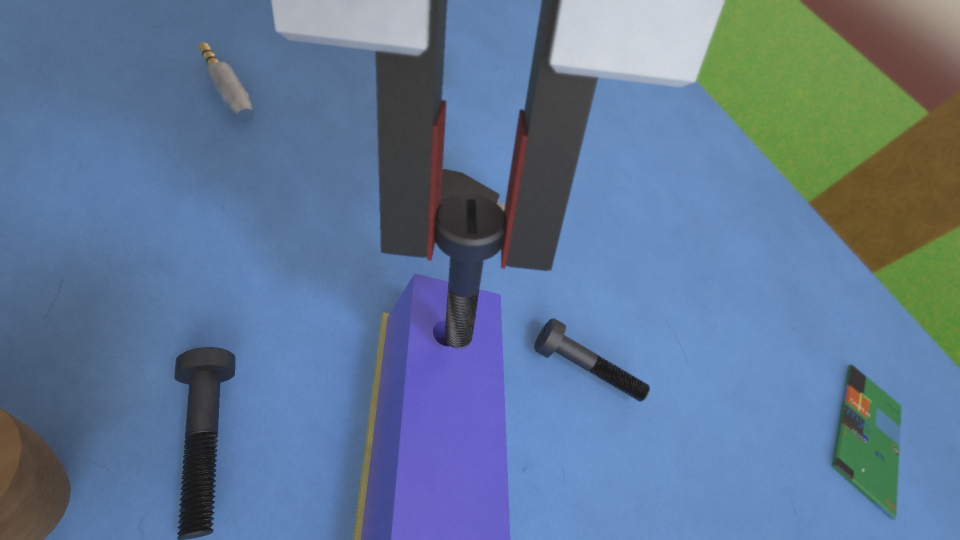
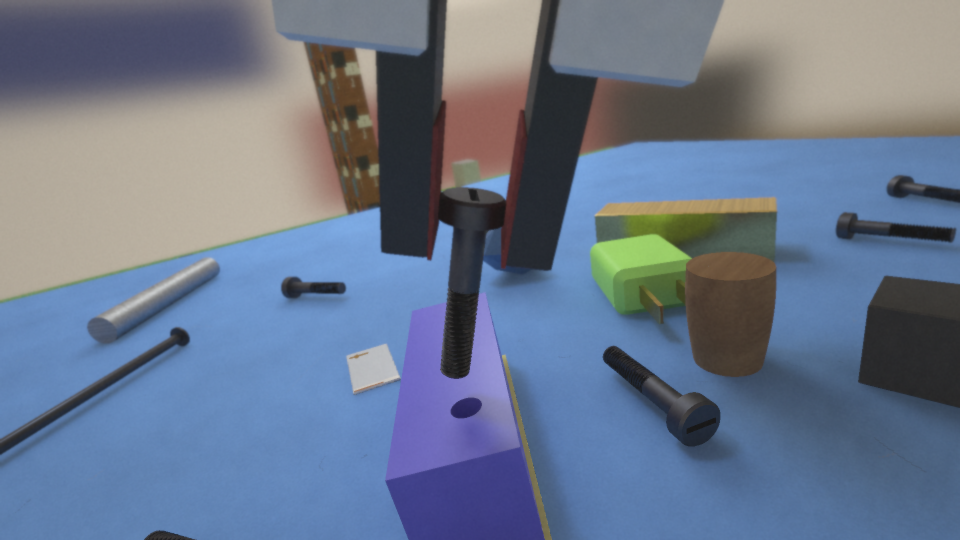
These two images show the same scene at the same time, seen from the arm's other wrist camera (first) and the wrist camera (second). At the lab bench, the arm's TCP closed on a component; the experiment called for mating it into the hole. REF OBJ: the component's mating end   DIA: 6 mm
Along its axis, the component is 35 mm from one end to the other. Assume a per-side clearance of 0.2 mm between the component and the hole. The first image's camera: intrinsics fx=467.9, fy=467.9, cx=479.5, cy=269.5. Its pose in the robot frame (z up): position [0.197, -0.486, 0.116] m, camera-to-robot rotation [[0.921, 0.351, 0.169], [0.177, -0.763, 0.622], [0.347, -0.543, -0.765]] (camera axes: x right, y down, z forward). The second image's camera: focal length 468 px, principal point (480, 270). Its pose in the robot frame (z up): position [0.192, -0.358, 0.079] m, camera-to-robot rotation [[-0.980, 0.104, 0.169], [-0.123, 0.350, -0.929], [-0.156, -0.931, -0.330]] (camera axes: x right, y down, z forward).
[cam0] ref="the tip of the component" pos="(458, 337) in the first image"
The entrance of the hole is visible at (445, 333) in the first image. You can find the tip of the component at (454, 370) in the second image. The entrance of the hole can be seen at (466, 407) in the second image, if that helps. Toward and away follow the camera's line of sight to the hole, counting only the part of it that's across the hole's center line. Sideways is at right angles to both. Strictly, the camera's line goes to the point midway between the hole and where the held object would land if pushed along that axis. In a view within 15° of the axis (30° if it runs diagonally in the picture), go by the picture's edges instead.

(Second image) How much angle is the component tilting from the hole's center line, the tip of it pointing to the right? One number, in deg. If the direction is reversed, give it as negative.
-19

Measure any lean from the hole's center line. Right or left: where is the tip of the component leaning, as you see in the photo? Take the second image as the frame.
left

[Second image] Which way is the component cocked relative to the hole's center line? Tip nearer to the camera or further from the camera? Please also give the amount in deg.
Further, 8°

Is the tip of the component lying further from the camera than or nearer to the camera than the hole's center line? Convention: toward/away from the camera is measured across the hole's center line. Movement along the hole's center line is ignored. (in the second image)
Further

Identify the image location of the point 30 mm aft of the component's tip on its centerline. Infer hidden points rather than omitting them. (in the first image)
(468, 240)

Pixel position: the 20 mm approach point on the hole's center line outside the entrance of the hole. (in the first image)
(483, 290)

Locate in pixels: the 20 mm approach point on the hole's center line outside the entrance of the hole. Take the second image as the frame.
(438, 316)

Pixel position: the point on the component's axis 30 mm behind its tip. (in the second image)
(470, 225)

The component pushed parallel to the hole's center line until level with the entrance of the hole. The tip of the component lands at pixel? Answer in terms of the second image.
(462, 396)

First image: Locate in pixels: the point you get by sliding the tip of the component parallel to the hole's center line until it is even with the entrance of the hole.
(447, 349)

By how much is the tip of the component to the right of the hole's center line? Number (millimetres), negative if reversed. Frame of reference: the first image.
3
